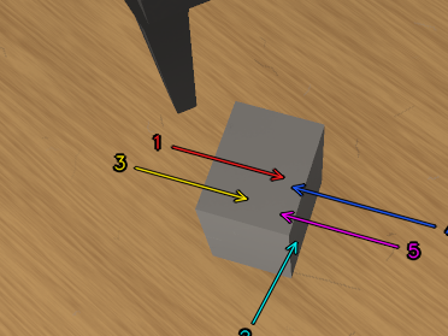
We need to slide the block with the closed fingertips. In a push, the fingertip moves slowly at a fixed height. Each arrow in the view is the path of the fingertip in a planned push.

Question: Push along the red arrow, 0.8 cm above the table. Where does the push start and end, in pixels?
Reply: From (172, 147) to (282, 177)

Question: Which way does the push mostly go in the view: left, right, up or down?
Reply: right

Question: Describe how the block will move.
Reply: It slides, and turns clockwise by about 50° (seen from above).
